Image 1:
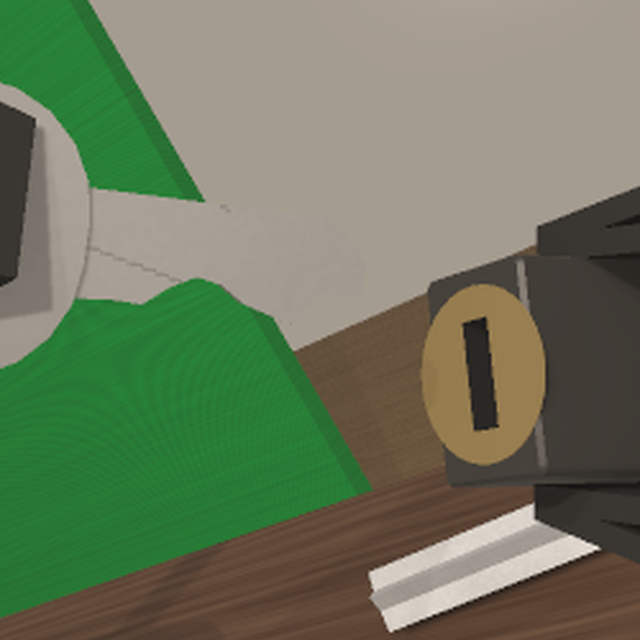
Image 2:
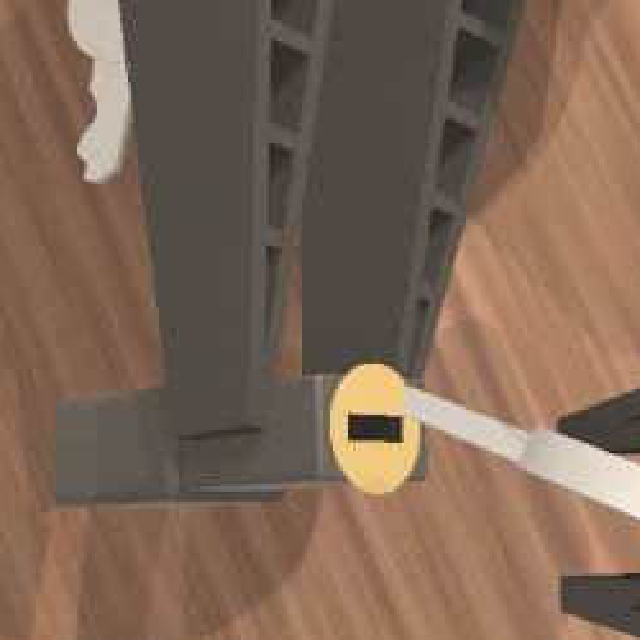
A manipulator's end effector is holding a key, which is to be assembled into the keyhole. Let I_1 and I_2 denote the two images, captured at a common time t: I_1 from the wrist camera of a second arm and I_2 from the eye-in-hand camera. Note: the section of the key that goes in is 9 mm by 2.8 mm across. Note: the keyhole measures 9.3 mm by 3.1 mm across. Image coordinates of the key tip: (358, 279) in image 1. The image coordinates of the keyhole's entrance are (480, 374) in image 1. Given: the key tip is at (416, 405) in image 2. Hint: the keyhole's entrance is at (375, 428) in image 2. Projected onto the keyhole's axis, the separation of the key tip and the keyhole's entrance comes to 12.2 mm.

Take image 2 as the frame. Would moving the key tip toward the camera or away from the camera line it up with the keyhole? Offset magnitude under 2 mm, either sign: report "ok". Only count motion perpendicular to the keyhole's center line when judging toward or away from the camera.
away

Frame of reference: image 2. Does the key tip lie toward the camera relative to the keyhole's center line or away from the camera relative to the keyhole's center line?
toward
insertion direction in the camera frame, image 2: [-0.56, 0.03, 0.83]

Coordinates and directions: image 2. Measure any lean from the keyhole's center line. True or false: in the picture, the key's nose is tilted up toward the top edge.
True

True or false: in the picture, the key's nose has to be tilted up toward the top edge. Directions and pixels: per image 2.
False
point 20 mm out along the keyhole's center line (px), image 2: (526, 413)
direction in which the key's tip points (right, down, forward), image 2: [-0.37, -0.32, 0.87]
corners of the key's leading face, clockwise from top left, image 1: (357, 262), (365, 263), (360, 297), (352, 294)

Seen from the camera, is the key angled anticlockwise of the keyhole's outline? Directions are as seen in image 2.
No
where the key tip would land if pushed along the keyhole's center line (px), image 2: (329, 415)
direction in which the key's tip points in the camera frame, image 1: [0.99, 0.13, -0.01]

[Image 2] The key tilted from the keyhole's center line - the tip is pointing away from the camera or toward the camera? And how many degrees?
away, 13.1°
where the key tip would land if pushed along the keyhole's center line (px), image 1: (481, 283)
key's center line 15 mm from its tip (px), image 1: (173, 255)
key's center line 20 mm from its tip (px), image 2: (550, 460)
